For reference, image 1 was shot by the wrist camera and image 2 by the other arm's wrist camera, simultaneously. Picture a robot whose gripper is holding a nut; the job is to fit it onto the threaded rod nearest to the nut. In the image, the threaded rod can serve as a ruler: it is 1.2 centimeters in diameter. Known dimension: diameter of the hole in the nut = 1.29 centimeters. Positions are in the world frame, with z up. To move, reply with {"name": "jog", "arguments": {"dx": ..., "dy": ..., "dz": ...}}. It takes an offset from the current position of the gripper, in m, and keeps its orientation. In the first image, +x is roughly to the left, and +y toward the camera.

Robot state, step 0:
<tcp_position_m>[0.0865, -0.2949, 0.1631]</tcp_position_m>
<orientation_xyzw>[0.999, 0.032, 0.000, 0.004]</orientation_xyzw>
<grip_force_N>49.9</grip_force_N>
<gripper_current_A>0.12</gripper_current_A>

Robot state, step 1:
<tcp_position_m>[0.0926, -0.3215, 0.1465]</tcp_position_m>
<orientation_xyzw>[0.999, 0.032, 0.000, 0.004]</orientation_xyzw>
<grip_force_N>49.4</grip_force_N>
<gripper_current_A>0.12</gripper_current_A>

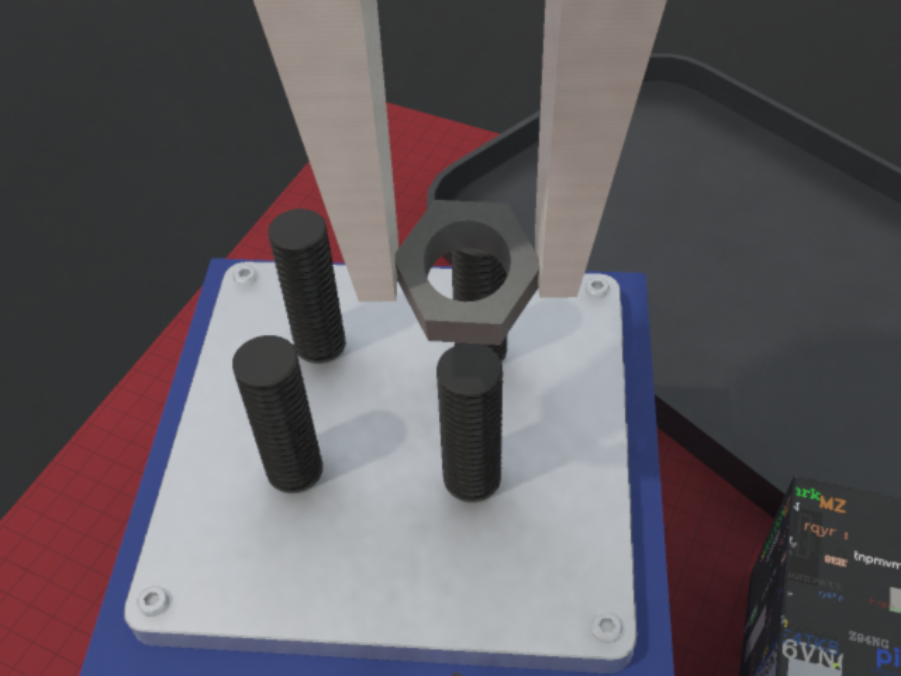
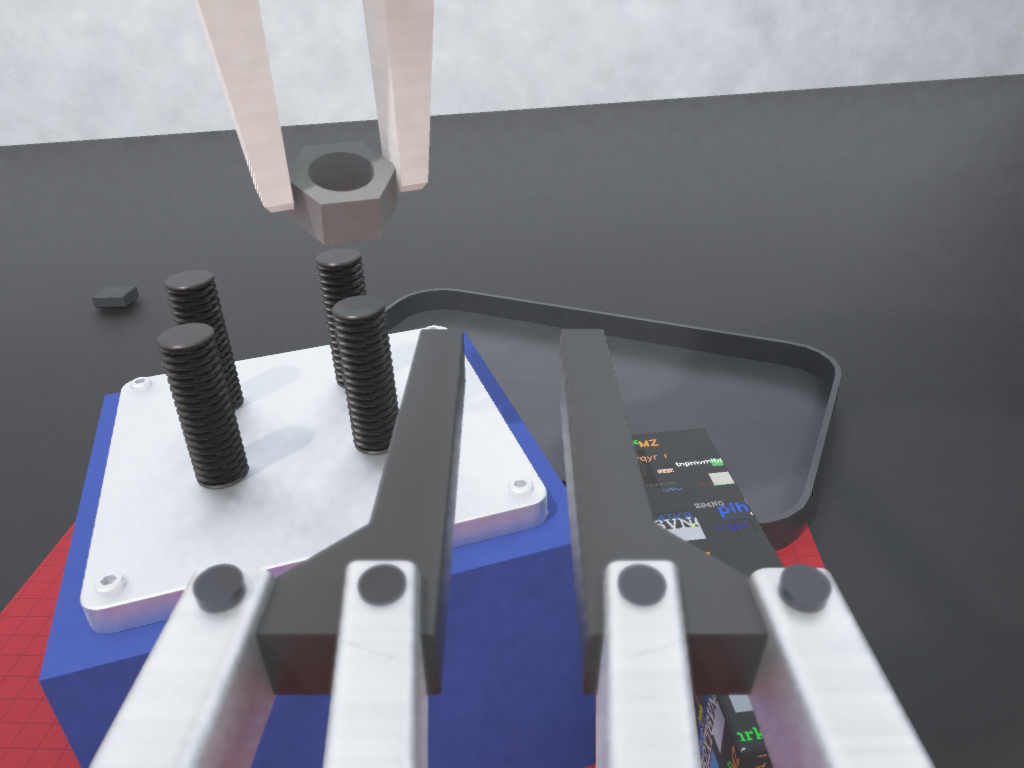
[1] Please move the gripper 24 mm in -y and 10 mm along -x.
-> {"name": "jog", "arguments": {"dx": -0.0100, "dy": -0.0240, "dz": 0.0000}}

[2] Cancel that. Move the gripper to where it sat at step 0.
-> {"name": "jog", "arguments": {"dx": -0.0061, "dy": 0.0266, "dz": 0.0166}}

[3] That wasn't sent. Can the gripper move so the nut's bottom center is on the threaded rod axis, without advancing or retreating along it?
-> {"name": "jog", "arguments": {"dx": 0.0000, "dy": -0.0003, "dz": 0.0000}}
